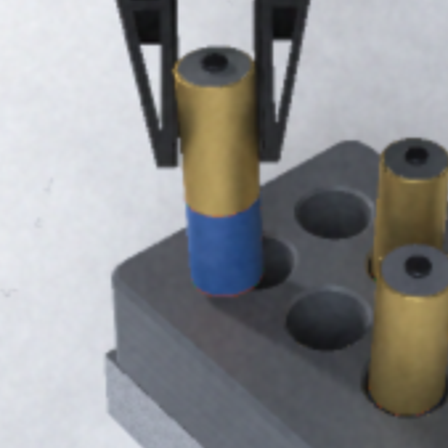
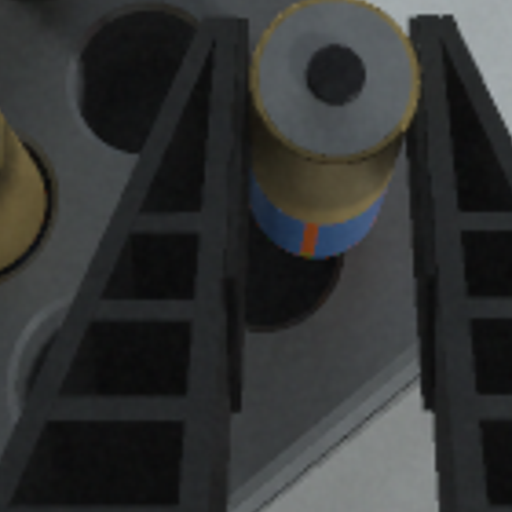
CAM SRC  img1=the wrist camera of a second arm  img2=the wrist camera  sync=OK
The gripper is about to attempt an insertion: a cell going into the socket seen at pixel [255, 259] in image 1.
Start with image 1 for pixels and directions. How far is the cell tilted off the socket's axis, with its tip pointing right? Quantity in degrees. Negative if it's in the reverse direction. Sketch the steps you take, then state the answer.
Tip at [227, 273]
50 mm back along its center line: [214, 66]
If it were straight, that would be at [226, 67]
The difference has a component of 12.0 px left
At about 5.68 px/mm, that's 12.0 / 5.68 = 2.1 mm
Its back end leans asin(2.1 / 50) = 2° that way, so its tip points right
Answer: 2
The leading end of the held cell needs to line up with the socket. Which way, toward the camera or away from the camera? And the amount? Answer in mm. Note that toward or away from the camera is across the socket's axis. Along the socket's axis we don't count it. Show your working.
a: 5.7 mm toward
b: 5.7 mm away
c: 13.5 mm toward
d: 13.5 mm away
Tip at [227, 273], socket at [255, 259]
Gap along the axis ≈ 1.9 mm
Pushed straight in, it lands at [227, 280]
Its miss has a component of 19.5 px toward the camera
Scale that way ≈ 3.45 px/mm
Offset = 19.5 / 3.45 = 5.7 mm
Answer: b
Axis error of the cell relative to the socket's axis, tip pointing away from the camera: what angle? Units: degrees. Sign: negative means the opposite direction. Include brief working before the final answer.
Tip at [227, 273]
50 mm back along its center line: [214, 66]
If it were straight, that would be at [226, 67]
The difference has a component of 1.6 px away from the camera
At about 3.14 px/mm, that's 1.6 / 3.14 = 0.5 mm
Its back end leans asin(0.5 / 50) = 1° that way, so its tip points toward the camera
Answer: -1
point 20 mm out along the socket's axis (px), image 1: [255, 183]
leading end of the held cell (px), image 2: [315, 188]
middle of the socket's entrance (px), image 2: [262, 244]
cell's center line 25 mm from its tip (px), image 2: [324, 139]
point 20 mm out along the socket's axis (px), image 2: [256, 209]
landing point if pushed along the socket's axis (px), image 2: [315, 191]
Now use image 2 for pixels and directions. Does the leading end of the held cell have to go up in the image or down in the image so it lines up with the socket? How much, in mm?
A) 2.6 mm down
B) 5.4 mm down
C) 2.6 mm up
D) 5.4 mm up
B
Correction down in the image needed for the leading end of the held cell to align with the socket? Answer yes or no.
yes
